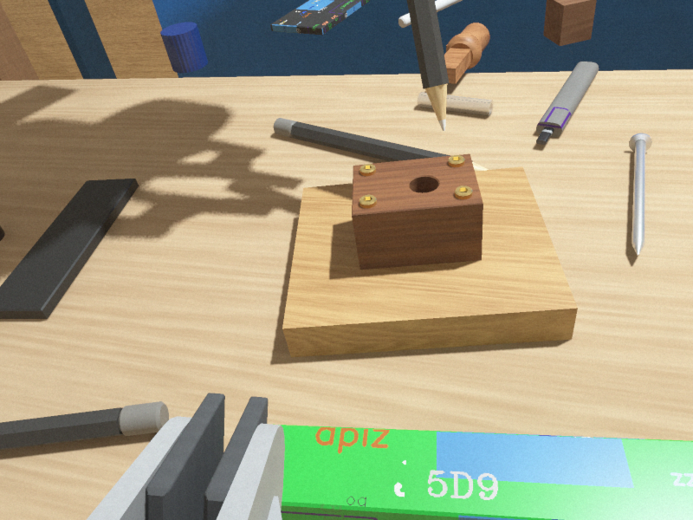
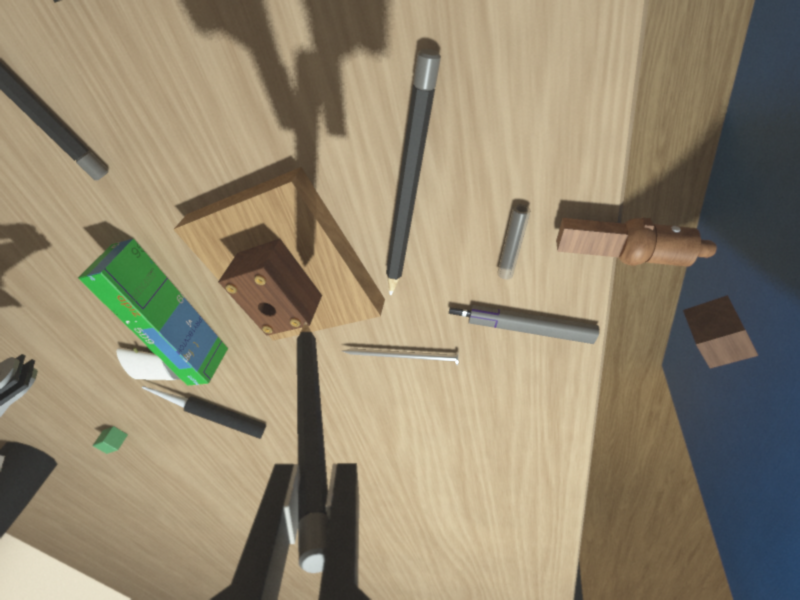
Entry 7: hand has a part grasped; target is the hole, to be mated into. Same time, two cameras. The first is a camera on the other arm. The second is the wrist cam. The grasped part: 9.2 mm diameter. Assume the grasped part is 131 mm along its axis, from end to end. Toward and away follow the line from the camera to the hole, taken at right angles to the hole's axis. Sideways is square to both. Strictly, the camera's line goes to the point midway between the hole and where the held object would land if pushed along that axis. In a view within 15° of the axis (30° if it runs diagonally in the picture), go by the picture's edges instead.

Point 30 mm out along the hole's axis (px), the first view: (419, 102)
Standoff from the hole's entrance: 7.0 mm
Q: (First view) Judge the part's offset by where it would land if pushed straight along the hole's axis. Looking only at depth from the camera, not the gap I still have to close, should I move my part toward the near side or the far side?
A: Toward the near side.
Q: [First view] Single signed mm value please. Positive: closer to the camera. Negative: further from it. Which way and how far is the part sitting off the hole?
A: -22.5
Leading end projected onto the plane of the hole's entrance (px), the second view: (309, 313)
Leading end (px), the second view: (305, 322)
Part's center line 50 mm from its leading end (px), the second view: (308, 381)
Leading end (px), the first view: (443, 130)
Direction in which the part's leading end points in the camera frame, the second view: [-0.19, -0.44, 0.88]
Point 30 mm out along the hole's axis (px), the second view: (244, 353)
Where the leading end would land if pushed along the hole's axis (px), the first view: (444, 147)
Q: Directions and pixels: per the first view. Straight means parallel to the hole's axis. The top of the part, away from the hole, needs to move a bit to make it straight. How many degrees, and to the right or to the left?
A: 8° to the right
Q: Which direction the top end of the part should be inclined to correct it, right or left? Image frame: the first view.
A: It should be inclined to the right.
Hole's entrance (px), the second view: (266, 309)
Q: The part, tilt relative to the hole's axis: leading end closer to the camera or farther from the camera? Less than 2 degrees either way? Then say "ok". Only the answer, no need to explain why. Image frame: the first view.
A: Closer
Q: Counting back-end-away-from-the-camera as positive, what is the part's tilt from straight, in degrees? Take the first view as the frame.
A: 26 degrees
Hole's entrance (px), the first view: (423, 183)
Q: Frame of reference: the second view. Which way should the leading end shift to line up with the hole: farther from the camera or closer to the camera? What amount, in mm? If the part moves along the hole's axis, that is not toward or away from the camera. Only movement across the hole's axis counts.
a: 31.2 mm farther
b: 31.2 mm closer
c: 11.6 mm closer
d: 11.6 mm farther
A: d
